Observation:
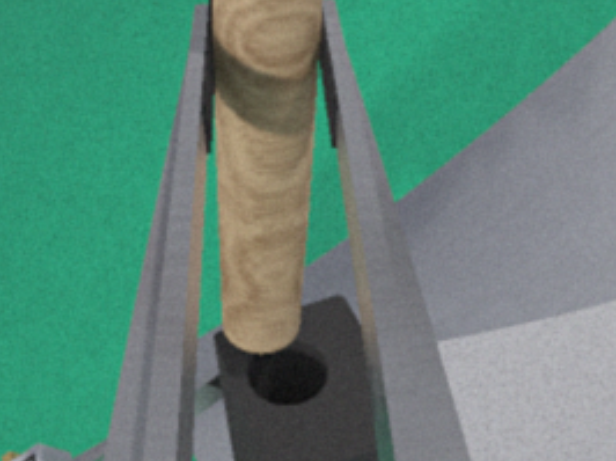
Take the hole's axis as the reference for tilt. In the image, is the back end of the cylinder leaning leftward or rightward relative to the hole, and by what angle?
Rightward, 3°

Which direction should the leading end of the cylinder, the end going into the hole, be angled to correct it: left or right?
right

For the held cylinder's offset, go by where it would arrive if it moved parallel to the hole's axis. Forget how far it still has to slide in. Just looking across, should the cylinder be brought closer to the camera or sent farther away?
closer

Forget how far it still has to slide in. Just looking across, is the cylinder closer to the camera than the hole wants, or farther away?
farther away

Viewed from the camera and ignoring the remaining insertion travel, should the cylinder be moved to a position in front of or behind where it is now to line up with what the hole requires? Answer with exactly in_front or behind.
in_front

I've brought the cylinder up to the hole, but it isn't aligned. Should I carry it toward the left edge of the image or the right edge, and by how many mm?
The right edge, 5.3 mm

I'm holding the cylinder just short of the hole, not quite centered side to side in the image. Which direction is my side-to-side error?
Leftward.
